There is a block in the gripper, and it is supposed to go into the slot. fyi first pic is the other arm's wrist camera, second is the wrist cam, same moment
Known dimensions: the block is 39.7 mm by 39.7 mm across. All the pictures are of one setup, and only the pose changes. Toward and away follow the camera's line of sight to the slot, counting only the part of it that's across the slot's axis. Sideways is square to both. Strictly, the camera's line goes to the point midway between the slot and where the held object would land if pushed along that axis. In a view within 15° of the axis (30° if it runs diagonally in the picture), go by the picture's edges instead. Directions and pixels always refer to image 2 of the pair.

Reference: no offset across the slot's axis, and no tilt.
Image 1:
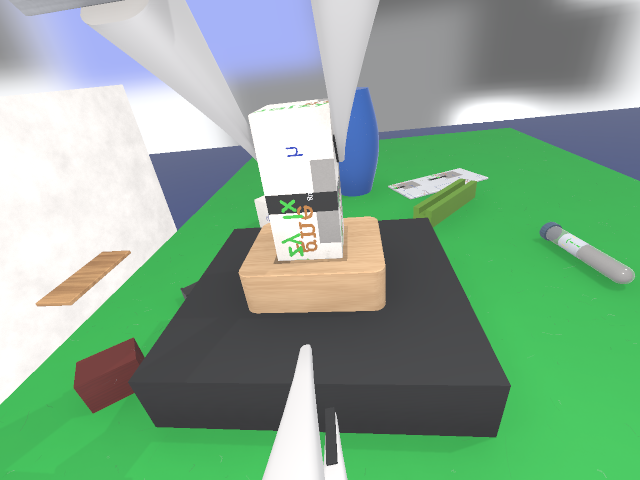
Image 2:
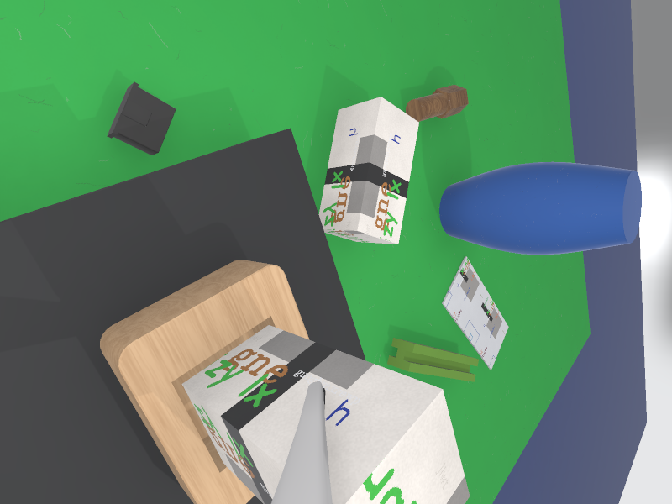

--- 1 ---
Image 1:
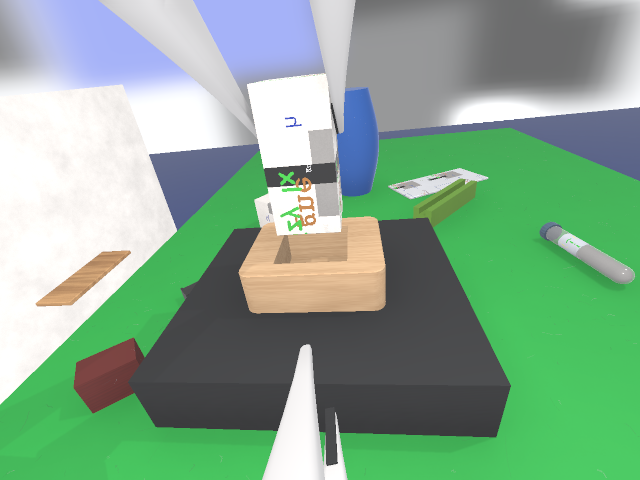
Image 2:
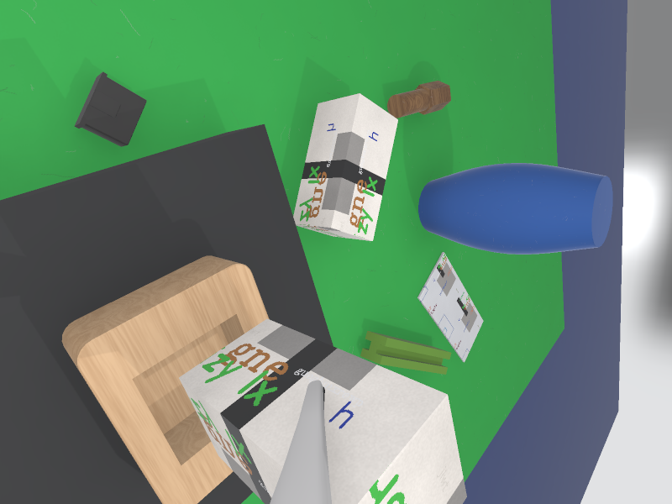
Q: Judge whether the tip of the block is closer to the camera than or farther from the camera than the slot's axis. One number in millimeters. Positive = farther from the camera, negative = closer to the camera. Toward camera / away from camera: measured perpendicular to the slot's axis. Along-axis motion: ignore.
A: +3.1
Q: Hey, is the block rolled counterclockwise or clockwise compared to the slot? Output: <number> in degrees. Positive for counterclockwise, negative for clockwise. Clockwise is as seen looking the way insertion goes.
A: 0.0
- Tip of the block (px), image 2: (243, 385)
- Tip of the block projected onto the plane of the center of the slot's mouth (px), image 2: (227, 374)
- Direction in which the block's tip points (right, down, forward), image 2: [-0.68, -0.11, 0.72]

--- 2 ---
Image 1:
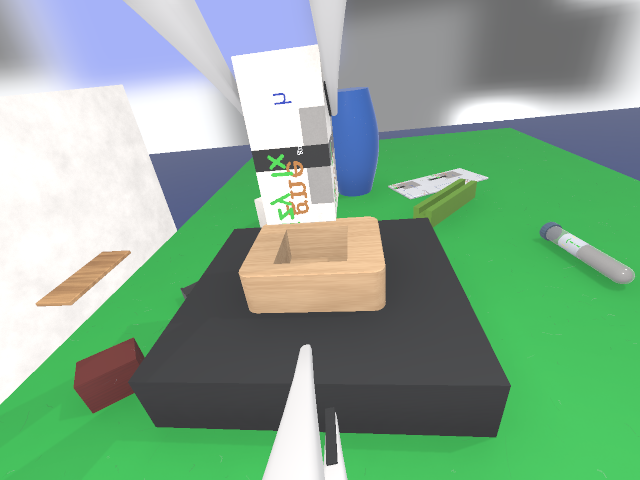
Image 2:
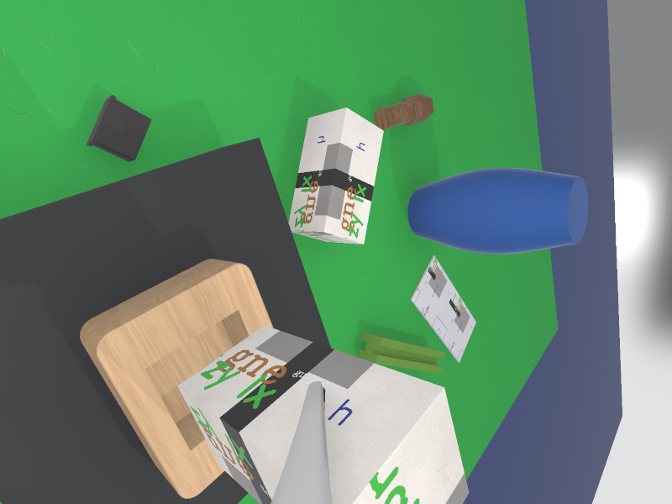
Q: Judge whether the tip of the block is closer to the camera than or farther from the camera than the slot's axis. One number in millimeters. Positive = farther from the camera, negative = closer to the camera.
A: -1.8
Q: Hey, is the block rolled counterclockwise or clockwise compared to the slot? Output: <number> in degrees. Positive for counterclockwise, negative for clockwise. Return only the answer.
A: 0.0
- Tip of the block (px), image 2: (242, 392)
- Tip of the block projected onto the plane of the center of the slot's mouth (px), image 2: (213, 374)
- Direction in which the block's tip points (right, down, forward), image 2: [-0.69, -0.06, 0.72]
